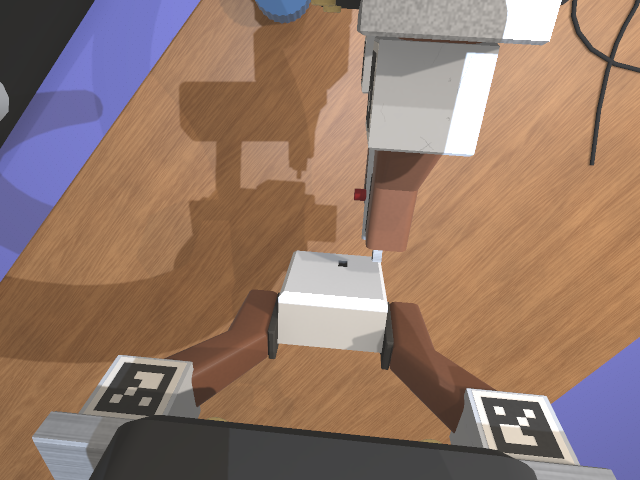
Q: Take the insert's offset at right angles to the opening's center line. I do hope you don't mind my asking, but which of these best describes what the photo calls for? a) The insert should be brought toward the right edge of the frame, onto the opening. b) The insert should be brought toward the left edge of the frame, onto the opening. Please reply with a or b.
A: b
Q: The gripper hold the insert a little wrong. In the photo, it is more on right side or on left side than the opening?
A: Right side
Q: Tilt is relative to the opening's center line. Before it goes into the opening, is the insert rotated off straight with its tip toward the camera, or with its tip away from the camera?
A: It's rotated with its tip toward the camera.
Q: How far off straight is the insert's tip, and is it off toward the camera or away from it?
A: 15.5°, toward the camera
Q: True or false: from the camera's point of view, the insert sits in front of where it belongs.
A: True
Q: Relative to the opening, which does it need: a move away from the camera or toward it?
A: away
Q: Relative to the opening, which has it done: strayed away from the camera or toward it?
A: toward
